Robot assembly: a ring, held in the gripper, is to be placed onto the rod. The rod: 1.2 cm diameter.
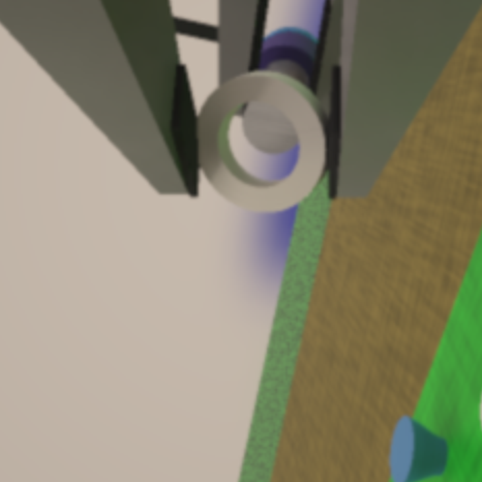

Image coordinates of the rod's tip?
(273, 123)

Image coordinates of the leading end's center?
(268, 139)

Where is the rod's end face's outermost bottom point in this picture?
(273, 154)

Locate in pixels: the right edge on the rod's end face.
(304, 124)

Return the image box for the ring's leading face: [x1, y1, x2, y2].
[205, 71, 333, 204]

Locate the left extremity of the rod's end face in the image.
(242, 123)

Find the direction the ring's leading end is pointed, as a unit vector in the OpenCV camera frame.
[0.35, -0.24, 0.91]

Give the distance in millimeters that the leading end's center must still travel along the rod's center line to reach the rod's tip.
Unclear from nearly end-on: roughly 1 to 19 mm. A side view would help.

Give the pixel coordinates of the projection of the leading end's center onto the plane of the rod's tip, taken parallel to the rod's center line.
(270, 131)

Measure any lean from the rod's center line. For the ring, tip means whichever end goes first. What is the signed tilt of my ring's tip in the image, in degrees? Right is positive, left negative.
18°

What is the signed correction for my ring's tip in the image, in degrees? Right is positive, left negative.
-18°

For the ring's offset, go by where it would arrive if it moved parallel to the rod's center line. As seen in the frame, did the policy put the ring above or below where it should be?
Below

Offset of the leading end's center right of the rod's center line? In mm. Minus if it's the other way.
-0.6
